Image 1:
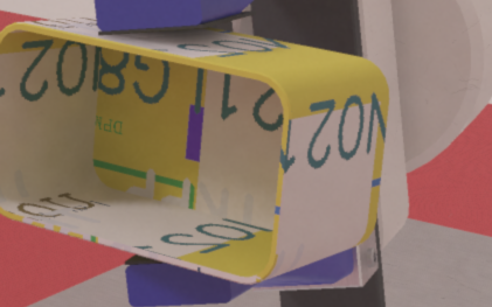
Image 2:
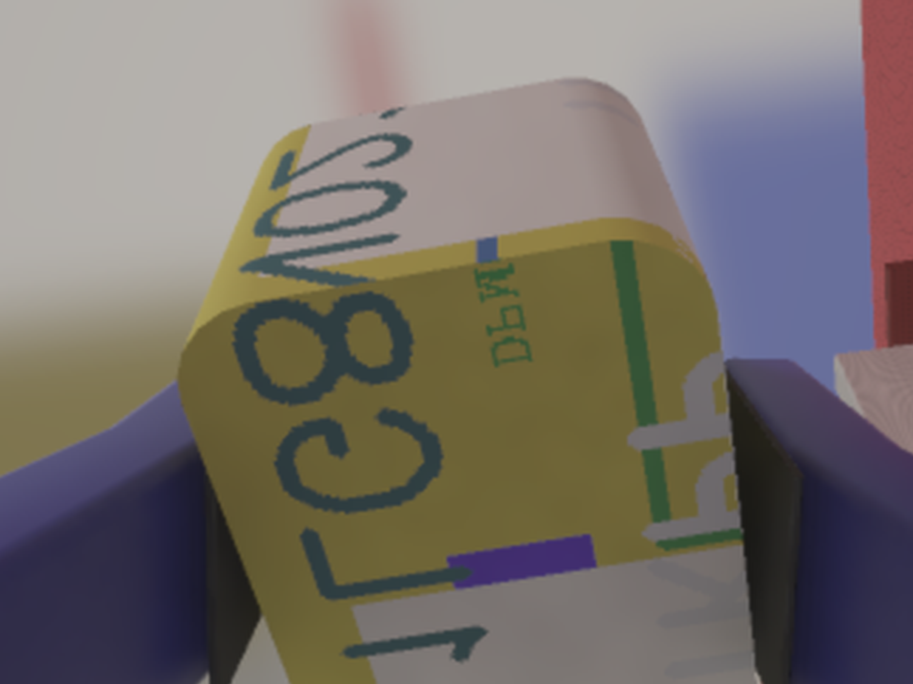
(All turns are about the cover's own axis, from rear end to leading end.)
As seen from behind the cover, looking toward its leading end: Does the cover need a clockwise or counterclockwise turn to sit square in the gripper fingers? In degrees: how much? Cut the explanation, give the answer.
11° clockwise
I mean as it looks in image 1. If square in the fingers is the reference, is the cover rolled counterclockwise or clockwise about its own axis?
Clockwise
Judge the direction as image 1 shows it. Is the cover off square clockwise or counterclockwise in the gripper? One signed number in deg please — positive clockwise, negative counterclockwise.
+11
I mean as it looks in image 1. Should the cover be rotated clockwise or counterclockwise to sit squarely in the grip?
Counterclockwise
